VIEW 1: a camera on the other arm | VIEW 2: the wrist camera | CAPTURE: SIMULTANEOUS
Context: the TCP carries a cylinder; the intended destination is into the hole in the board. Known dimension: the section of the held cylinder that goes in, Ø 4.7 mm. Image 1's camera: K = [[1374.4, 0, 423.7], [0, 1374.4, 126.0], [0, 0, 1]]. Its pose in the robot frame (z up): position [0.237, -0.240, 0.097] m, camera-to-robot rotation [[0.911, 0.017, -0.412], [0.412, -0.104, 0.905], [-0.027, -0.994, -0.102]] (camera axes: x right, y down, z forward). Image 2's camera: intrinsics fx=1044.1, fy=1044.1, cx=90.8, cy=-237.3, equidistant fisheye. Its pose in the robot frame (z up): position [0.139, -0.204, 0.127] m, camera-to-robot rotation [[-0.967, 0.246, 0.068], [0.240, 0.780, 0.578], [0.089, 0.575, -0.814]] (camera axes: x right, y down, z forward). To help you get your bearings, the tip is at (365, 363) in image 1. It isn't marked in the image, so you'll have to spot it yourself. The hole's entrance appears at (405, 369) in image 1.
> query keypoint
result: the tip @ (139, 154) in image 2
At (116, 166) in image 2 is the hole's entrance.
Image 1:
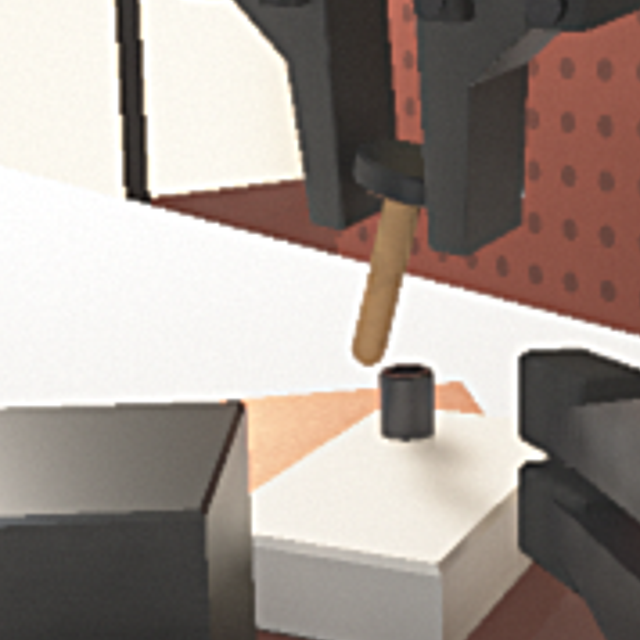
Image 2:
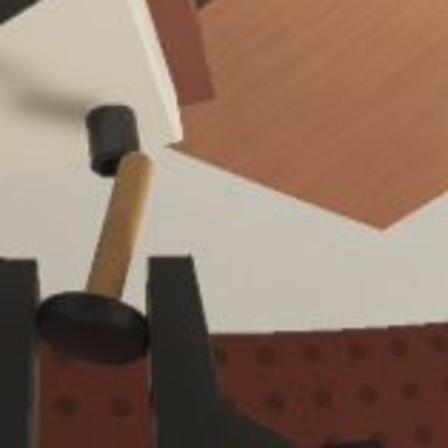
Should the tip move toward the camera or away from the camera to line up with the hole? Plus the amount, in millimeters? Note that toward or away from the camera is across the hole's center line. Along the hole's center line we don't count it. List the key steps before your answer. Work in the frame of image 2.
Image 2: tip at (139, 154), hole at (116, 166)
Image 1: tip at (365, 363), hole at (405, 369)
Let g be the gap along the axis, d the offset away from image 2's camera, and s the offset to the right in image 2
s ≈ 3.3 mm
In image 2 it looks -1.2 mm out along the axis: 0.85 g + 0.53 d - 0.01 s = -1.2
In image 1 it looks -5.4 mm across the axis (right is positive): 0.56 d - 0.83 s = -5.4
Solving: g = 1.6 mm, d = -4.8 mm
Final answer: away, 4.8 mm
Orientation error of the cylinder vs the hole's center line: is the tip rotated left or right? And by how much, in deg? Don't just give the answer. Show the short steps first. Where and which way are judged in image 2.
Tip at (139, 154)
20 mm back along its center line: (107, 278)
If it were straight, that would be at (157, 281)
The difference has a component of 49.7 px left
At about 7.92 px/mm, that's 49.7 / 7.92 = 6.3 mm
Its rear end leans asin(6.3 / 20) = 18° that way, so its tip points right
Final answer: right, 18°
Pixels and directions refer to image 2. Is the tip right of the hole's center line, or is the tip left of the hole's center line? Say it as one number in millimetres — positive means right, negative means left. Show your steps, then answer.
Tip at (139, 154), hole at (116, 166)
Gap along the axis ≈ 1.6 mm
Pushed straight in, it lands at (137, 145)
Its miss has a component of 23.5 px right
Scale that way ≈ 7.12 px/mm
Offset = 23.5 / 7.12 = 3.3 mm
Final answer: 3.3
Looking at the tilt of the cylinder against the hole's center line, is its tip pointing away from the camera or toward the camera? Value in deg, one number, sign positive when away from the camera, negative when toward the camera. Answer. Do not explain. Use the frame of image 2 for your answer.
2
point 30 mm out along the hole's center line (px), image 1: (399, 147)
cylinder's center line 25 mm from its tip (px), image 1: (405, 190)
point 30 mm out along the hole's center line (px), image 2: (141, 357)
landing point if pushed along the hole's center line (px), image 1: (365, 375)
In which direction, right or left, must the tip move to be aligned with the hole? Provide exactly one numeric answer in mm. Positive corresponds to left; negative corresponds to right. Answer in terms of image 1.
-5.4
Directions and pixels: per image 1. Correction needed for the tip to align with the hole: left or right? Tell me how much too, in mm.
right, 5.4 mm
